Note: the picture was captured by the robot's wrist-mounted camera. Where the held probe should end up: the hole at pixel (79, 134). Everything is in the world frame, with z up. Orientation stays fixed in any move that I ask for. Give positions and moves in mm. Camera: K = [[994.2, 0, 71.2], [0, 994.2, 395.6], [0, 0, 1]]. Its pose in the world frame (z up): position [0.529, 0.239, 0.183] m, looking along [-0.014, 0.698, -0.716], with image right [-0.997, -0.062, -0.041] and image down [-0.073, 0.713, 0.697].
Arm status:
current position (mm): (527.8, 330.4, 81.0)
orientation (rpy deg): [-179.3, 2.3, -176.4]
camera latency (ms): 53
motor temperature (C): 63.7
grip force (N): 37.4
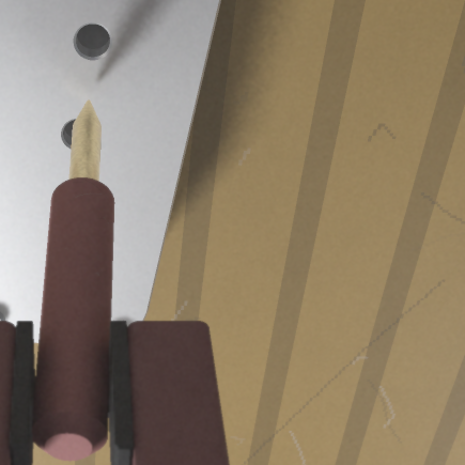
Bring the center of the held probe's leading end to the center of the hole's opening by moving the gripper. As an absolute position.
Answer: (529.0, 338.1, 79.0)

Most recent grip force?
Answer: 37.4 N
